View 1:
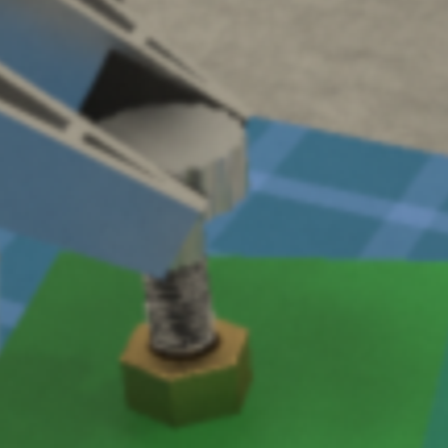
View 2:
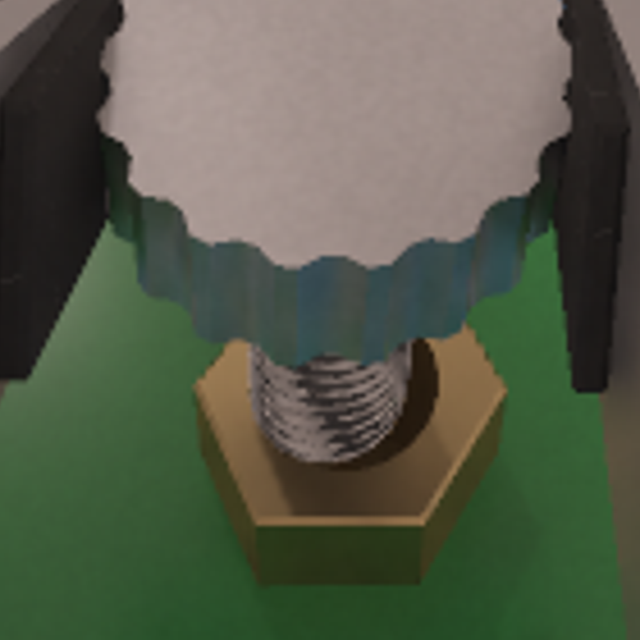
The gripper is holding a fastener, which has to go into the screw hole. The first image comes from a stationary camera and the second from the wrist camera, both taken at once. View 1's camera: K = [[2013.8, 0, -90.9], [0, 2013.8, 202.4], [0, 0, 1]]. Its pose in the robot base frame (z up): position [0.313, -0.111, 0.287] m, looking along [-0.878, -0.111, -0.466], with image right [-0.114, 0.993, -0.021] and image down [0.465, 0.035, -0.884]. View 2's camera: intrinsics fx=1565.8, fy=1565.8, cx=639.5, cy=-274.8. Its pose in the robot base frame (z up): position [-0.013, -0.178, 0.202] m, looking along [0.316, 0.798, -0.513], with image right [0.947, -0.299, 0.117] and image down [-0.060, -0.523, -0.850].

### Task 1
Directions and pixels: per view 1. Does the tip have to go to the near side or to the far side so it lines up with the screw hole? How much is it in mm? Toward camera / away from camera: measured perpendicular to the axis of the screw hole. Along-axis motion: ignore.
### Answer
Near side, 2 mm
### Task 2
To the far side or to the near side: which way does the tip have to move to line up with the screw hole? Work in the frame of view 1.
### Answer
Near side
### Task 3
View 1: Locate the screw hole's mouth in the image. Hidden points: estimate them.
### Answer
[184, 343]
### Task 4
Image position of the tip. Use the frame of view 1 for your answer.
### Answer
[182, 336]
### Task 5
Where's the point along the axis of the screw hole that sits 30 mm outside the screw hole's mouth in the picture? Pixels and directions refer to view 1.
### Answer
[167, 193]
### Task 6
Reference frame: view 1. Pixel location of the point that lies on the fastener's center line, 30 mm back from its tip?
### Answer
[166, 189]
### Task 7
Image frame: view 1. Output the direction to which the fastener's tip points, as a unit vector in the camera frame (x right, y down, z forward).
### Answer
[0.15, 0.89, 0.44]
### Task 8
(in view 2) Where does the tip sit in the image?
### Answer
[329, 391]
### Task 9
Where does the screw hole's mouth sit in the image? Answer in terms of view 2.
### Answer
[352, 384]
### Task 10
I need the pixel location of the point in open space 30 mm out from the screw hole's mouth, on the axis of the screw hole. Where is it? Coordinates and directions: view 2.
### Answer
[357, 152]
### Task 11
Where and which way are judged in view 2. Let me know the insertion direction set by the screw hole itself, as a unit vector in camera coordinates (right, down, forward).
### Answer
[-0.13, 0.77, 0.63]
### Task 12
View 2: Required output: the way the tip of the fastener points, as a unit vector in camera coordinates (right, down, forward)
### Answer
[-0.15, 0.77, 0.62]
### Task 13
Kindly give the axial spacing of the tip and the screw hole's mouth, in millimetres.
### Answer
0 mm
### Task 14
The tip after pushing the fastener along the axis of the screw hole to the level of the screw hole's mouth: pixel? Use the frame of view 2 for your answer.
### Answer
[329, 393]
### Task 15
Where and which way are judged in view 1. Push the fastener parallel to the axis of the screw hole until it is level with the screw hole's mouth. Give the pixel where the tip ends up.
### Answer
[182, 338]
